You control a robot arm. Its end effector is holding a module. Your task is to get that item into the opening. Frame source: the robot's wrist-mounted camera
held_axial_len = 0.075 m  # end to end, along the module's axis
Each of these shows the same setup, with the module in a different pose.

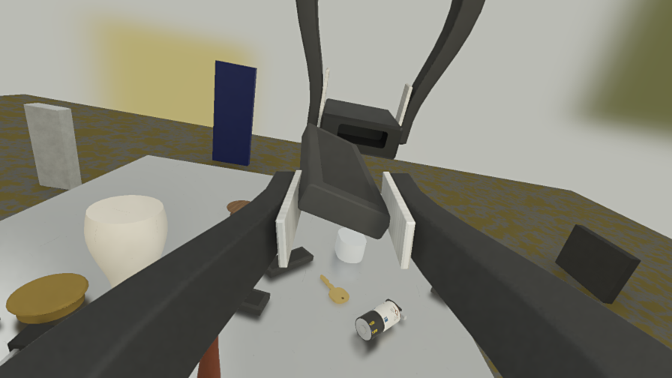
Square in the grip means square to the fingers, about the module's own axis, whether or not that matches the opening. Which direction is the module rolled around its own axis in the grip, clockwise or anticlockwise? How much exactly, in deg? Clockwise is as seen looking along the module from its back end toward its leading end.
clockwise, 26.2°
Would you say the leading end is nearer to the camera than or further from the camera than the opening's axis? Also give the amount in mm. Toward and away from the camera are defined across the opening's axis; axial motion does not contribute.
nearer, 5.8 mm
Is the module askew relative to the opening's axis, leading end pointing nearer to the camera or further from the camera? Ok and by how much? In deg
nearer, 0.5°

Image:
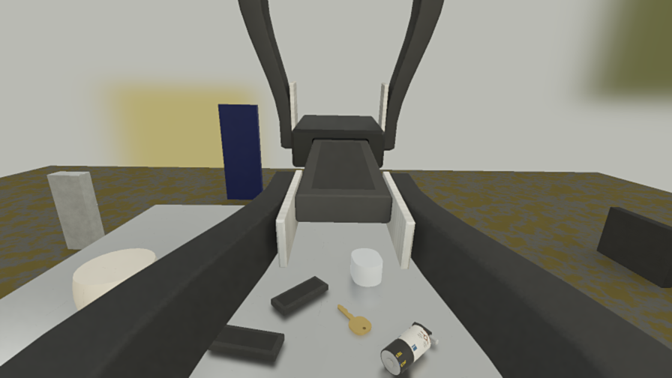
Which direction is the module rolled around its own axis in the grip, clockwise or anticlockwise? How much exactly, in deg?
0.0°
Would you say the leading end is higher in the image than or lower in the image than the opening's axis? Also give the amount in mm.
0.0 mm
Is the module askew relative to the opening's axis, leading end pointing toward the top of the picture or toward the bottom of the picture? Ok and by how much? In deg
0.0°

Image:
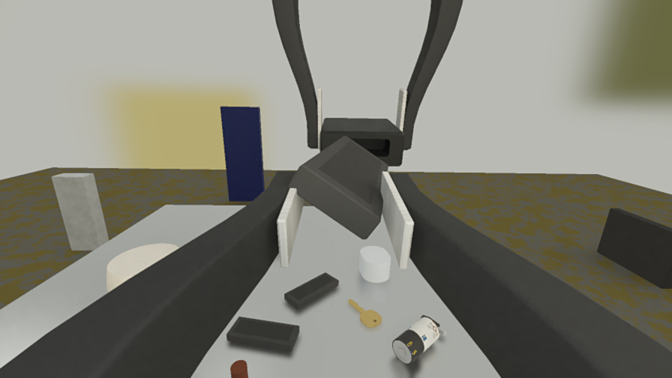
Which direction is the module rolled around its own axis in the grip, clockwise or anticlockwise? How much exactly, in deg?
clockwise, 31.8°
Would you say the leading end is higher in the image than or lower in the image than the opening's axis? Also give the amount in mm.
lower, 0.6 mm
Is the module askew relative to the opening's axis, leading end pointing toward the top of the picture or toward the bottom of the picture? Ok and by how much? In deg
down, 4.4°

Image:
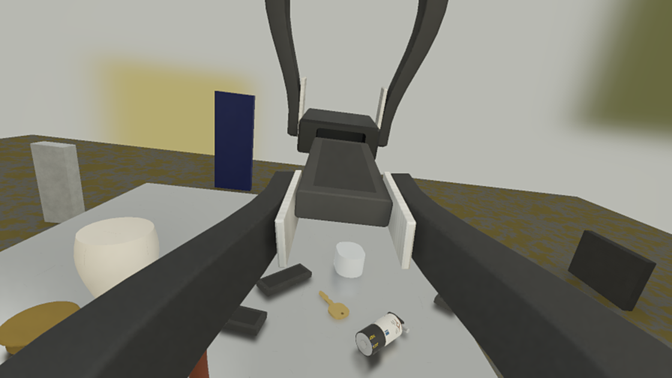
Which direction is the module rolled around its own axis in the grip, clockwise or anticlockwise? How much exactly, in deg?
clockwise, 6.1°
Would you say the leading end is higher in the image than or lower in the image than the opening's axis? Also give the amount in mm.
higher, 0.6 mm
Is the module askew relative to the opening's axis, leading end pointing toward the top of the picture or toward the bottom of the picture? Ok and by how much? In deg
0.0°
